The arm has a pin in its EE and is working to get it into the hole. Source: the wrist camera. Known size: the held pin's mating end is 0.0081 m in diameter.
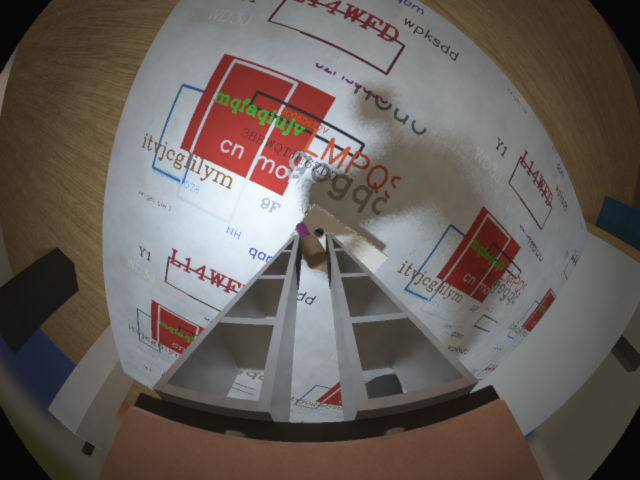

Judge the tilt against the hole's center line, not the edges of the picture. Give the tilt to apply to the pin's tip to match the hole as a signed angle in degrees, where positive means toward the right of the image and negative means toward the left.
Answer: +17.6°

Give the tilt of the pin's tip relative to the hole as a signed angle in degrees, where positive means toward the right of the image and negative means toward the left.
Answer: -17.6°

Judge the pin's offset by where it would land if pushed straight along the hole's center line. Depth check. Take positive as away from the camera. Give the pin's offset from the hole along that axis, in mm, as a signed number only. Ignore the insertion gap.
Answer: -6.9

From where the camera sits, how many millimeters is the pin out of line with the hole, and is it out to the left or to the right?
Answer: 15.4 mm, to the left

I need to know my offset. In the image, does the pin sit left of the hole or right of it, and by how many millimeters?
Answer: Left of it, 15.4 mm

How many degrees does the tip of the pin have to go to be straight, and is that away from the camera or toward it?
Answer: 9.8°, away from the camera

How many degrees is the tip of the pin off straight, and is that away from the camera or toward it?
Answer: 9.8°, toward the camera
